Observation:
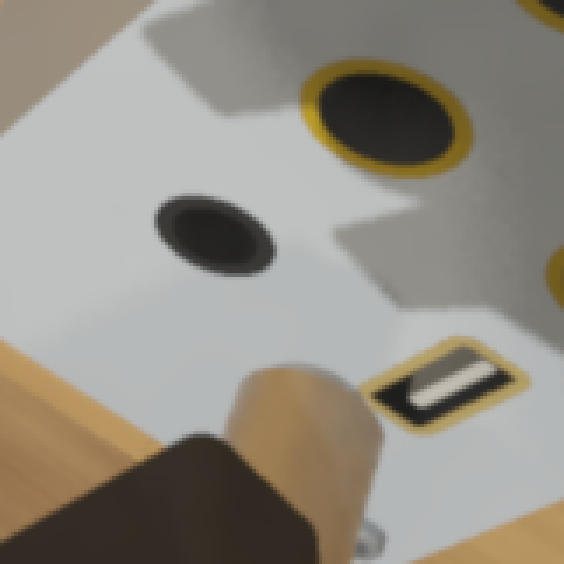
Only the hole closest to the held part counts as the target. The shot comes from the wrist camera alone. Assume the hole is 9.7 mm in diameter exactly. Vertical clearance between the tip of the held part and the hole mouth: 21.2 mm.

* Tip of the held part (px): [316, 395]
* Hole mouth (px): [385, 119]
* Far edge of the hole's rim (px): [374, 161]
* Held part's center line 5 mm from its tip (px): [293, 471]
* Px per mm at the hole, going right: 14.8
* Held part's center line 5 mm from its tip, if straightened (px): [296, 472]
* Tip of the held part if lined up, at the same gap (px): [316, 394]
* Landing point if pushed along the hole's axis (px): [385, 120]
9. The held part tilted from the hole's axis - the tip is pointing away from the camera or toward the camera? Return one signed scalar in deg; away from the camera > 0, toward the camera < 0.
0
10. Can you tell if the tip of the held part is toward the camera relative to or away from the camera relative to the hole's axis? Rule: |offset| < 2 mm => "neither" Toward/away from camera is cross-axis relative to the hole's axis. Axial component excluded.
neither
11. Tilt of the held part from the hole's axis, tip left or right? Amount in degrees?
Right, 3°
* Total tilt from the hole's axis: 3°
